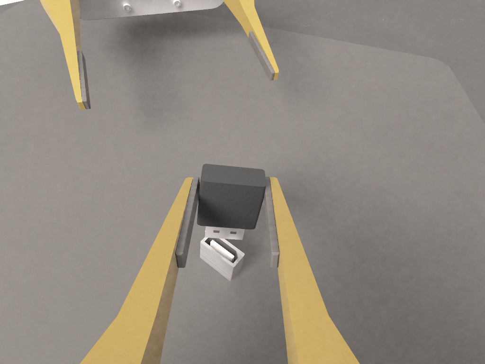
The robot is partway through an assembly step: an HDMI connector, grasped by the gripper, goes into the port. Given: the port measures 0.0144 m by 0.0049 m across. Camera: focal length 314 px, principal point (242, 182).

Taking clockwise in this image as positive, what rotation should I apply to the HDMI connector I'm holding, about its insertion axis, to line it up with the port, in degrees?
+37.3°
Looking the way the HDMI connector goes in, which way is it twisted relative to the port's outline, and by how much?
Counterclockwise, 37.3°
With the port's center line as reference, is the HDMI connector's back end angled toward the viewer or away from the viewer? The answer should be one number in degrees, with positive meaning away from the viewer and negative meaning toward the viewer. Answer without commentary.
5.1
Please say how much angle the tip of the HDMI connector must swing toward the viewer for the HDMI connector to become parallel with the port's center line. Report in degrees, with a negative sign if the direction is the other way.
-5.1
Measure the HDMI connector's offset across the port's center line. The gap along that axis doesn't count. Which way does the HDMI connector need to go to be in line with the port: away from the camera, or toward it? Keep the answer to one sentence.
It needs to go toward the camera.
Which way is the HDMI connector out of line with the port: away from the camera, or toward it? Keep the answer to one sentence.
It is out of line away from the camera.
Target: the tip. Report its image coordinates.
(223, 234)
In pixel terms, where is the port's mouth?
(222, 248)
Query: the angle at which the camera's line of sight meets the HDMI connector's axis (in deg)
36.8°
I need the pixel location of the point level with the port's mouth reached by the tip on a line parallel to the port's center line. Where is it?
(222, 244)
